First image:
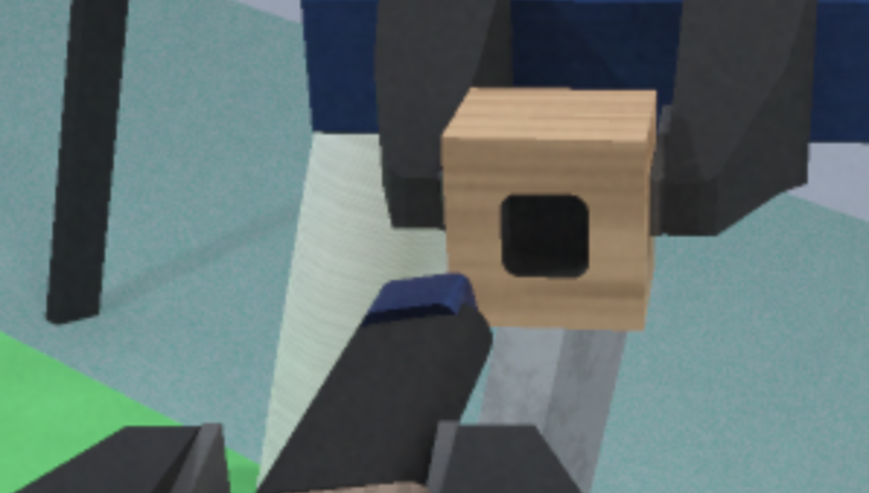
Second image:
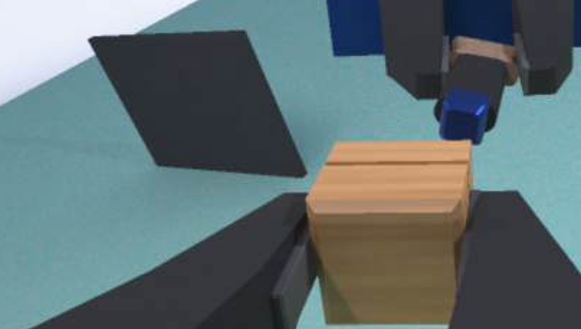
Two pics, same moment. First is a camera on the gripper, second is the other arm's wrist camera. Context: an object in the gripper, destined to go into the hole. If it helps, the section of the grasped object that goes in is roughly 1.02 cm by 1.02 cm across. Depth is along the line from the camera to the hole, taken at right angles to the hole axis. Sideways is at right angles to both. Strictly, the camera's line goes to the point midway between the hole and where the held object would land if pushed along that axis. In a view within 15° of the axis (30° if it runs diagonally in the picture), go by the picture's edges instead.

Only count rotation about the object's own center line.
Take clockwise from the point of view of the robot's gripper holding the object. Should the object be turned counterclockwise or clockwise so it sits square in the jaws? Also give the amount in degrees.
clockwise, 11°
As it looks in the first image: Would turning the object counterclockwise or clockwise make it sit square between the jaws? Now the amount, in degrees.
clockwise, 11°
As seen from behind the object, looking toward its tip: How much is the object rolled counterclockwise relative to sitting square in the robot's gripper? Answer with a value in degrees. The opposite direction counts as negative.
+11
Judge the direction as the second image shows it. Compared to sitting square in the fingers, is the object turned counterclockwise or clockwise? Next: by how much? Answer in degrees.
clockwise, 11°
